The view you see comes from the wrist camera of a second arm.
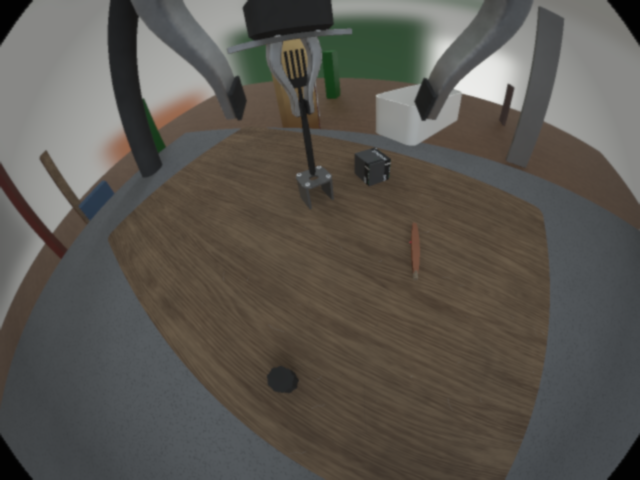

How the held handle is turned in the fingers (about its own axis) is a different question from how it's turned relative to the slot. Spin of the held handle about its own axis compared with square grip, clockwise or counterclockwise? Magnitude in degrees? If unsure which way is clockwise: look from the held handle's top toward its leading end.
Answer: Hard to tell from this view: probably between 45.0° clockwise and 15.0° counterclockwise. A closer look or another angle would help.

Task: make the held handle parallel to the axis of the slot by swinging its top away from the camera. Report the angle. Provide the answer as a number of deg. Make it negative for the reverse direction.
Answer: 0.0

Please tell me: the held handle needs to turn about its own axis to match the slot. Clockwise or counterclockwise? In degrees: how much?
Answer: Hard to tell from this view: somewhere between 20.0° clockwise and 39.0° counterclockwise. I'd look again from closer, or from another side.
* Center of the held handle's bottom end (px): (313, 174)
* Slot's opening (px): (313, 177)
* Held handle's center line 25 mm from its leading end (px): (310, 156)
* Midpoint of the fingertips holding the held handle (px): (303, 114)
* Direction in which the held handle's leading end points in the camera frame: [0.11, 0.63, 0.77]
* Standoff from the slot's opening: 4 mm
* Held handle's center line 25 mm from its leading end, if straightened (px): (310, 156)
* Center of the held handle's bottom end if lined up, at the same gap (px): (313, 175)
